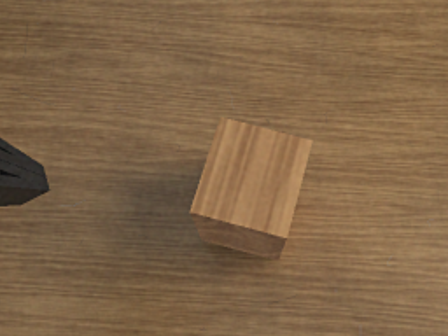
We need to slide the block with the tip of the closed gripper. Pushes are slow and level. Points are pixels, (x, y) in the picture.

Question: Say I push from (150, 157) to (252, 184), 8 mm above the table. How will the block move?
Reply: It slides, and turns clockwise by about 20° (seen from above).
